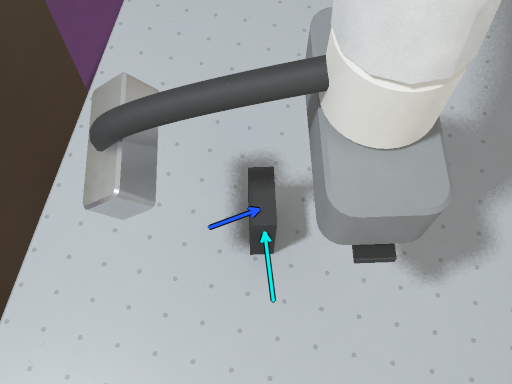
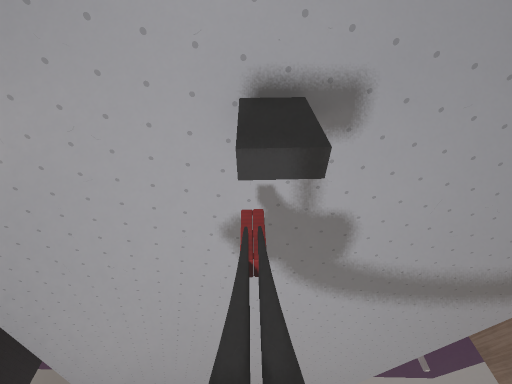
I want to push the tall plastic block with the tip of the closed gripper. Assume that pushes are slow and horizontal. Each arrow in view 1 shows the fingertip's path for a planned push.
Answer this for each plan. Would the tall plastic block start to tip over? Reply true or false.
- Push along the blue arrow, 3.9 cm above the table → true
